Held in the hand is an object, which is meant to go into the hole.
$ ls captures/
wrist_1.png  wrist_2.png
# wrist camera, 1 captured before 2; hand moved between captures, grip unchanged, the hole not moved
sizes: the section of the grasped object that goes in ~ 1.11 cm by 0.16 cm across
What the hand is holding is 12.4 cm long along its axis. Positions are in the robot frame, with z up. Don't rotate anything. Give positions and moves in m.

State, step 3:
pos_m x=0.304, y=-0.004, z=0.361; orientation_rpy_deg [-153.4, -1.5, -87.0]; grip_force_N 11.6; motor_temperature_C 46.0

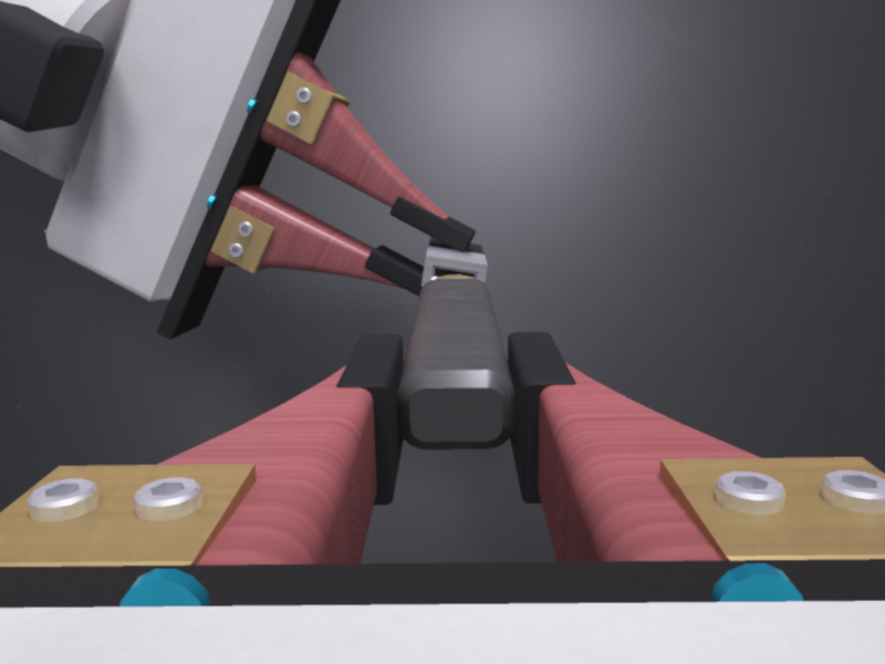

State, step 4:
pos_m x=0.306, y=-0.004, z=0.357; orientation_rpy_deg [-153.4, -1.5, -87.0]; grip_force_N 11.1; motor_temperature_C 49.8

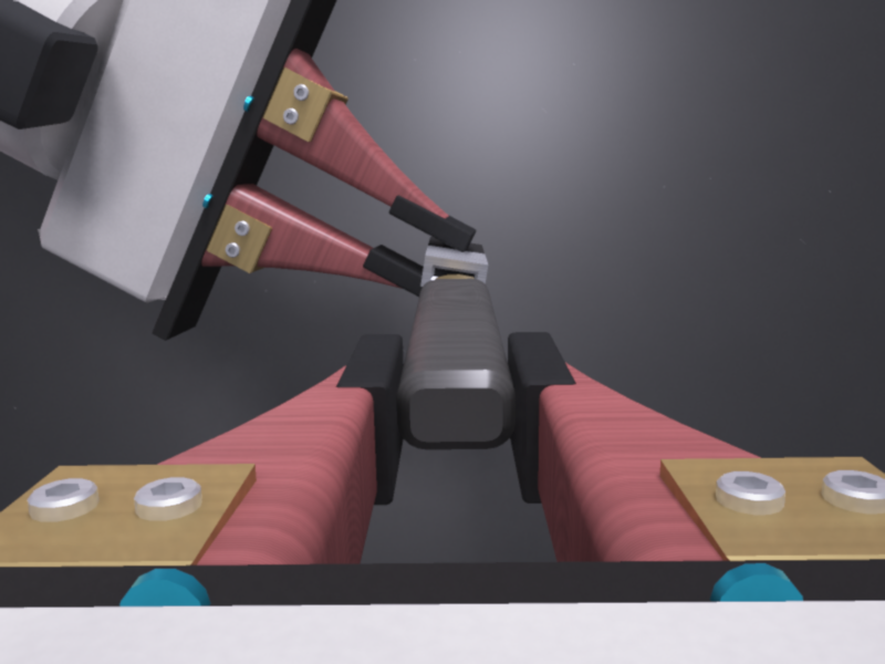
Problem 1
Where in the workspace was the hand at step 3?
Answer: x=0.304, y=-0.004, z=0.361
